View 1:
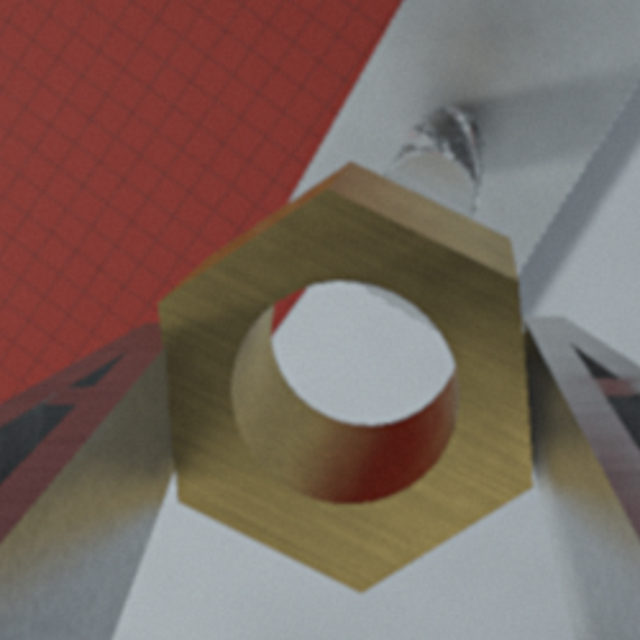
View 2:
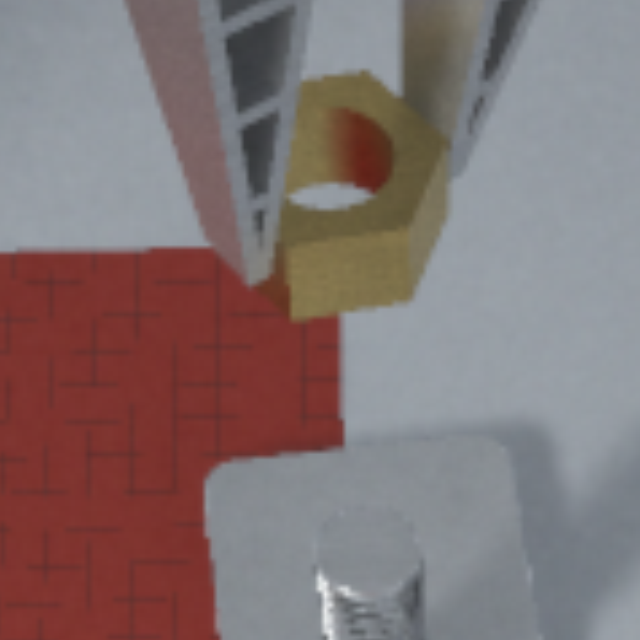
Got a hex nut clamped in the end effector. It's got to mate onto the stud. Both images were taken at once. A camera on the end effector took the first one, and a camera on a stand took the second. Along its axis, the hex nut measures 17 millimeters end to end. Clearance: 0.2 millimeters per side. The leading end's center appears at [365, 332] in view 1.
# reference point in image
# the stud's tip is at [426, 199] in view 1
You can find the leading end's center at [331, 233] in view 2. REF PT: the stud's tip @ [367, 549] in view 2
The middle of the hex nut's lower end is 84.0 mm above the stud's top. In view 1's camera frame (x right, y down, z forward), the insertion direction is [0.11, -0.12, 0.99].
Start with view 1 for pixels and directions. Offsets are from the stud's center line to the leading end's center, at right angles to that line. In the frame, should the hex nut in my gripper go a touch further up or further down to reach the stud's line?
down
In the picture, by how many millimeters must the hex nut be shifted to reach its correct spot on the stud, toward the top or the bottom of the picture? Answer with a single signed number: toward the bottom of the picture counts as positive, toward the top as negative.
+4.8 mm
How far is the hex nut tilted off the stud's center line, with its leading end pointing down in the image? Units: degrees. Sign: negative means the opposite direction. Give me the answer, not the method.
2
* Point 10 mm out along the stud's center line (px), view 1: [422, 211]
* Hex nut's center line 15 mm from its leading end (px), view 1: [347, 385]
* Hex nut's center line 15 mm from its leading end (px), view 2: [327, 166]
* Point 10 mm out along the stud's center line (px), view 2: [365, 518]
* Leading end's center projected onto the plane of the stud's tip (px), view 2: [354, 529]
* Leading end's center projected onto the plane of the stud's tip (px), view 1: [429, 175]
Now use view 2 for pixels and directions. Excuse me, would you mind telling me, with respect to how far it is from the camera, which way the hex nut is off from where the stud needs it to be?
Too far from the camera
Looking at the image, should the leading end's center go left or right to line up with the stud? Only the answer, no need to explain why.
Right
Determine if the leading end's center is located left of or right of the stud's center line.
Left
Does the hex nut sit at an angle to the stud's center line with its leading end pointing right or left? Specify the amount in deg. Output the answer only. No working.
Left, 1 degree
